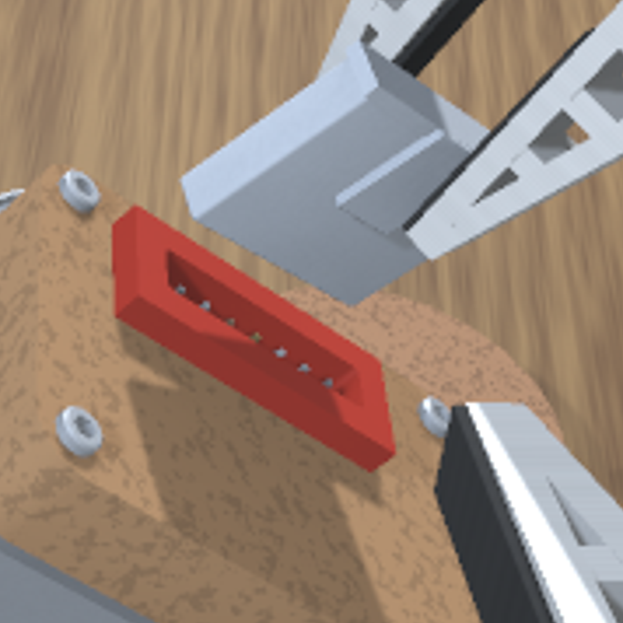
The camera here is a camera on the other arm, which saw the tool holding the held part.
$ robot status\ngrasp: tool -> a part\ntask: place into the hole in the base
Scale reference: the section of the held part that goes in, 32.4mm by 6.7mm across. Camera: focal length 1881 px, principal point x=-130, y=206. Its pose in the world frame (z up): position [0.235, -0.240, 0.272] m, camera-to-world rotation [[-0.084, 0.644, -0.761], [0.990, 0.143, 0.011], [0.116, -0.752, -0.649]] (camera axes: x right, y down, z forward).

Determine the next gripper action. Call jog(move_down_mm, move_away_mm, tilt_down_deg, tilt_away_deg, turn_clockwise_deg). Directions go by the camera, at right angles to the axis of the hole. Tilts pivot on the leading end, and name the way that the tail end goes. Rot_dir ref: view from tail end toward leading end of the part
jog(7.9, 2.5, -5, -4, 16)

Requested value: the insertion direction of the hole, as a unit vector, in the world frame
[0.00, -0.48, -0.88]

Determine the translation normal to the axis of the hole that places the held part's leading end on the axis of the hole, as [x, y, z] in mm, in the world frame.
[2.4, 6.9, -3.8]

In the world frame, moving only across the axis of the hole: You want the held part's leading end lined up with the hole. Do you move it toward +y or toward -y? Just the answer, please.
+y

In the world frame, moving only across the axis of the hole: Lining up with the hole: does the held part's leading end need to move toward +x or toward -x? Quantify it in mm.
+x, 2 mm

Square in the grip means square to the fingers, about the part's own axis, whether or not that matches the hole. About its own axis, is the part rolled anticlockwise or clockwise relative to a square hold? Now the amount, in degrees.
Clockwise, 28 deg
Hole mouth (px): x=266, y=329
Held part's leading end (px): x=267, y=245
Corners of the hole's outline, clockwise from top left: x=165, y=247, x=358, y=369, x=364, y=409, x=167, y=286
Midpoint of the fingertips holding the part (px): x=381, y=181
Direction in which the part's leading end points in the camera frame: [-0.67, 0.53, 0.51]
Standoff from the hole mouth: 9 mm
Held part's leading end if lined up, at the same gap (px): x=317, y=289
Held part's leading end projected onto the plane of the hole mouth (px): x=218, y=286
